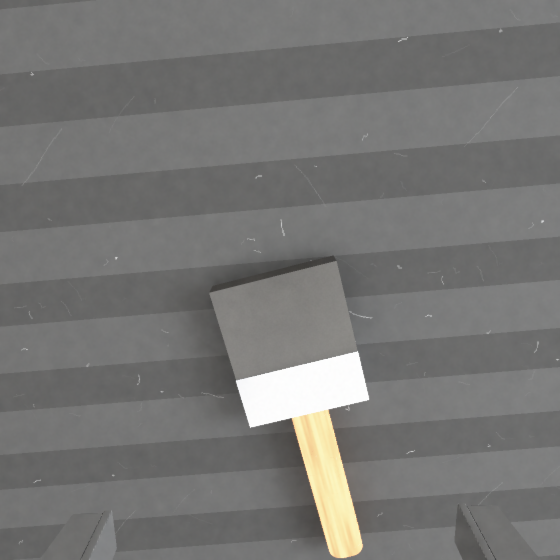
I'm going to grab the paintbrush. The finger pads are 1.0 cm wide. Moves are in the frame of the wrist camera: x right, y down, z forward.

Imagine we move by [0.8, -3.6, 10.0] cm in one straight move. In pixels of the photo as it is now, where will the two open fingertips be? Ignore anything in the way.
[213, 325] and [388, 321]

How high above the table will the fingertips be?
2.9 cm

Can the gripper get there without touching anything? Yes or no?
Yes

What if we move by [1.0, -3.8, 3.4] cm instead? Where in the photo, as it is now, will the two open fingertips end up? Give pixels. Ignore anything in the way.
[190, 338] and [448, 333]

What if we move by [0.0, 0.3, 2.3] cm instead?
[143, 496] and [422, 491]

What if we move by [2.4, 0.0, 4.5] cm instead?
[239, 454] and [478, 449]

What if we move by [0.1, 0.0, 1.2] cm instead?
[133, 503] and [439, 497]

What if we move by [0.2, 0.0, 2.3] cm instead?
[152, 484] and [432, 478]
